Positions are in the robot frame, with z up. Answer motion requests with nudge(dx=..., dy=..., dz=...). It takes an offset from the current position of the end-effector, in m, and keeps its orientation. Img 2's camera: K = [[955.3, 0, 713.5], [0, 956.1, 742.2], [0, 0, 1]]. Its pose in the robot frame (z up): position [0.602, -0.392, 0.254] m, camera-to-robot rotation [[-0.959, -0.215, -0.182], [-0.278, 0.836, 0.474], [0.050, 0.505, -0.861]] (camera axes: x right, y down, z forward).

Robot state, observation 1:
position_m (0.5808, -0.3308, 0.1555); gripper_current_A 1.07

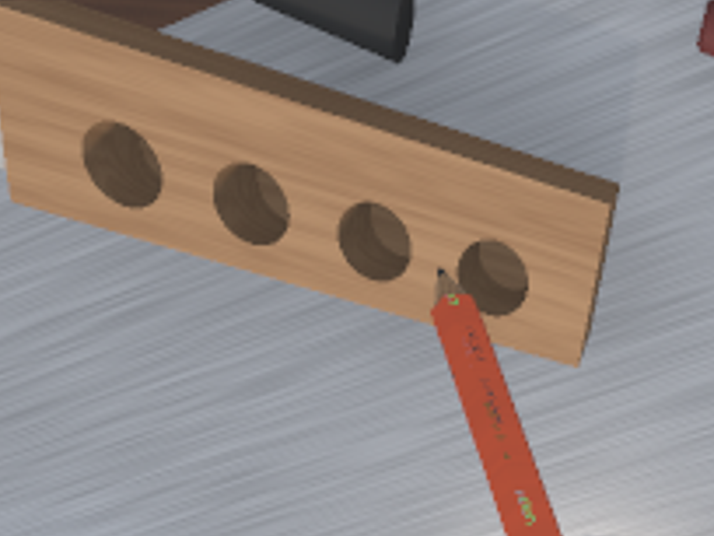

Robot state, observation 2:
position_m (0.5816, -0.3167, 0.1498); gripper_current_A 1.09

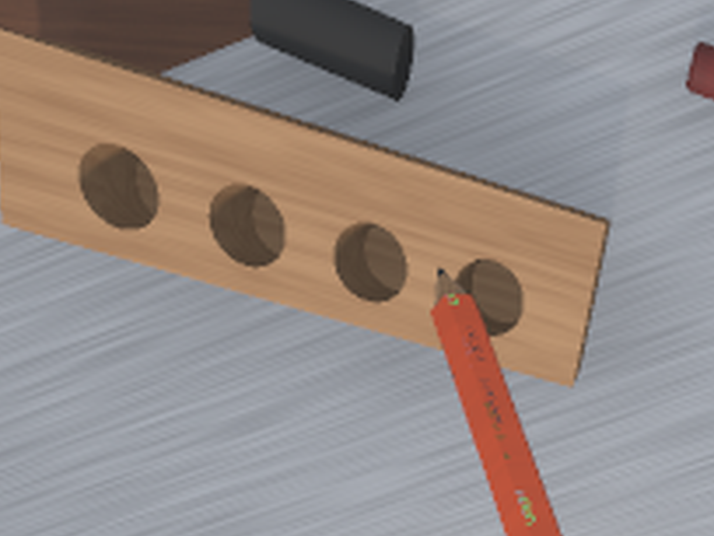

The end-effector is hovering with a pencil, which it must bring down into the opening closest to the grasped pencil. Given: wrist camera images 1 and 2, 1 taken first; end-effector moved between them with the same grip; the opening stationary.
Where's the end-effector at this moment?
(0.5816, -0.3167, 0.1498)

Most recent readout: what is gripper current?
1.09 A
